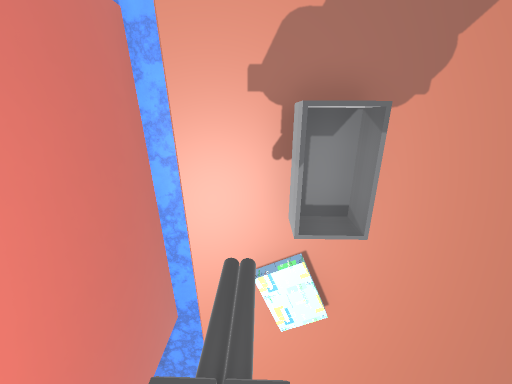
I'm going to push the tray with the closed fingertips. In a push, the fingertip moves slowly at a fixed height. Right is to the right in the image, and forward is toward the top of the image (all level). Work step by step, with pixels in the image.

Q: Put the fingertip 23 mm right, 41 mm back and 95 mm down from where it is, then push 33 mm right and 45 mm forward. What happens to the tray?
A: Center of mass: [329, 169]
Path: [271, 243] to [306, 202]
Looking along the push, its line passes 1 mm left of the center of mass.
The fingertip meets that side 54° from head-on, so it slides along it, and the force ends up right of the center of mass.
That turns it counterclockwise.
Answer: It slides, and turns counterclockwise by about 15° (seen from above).
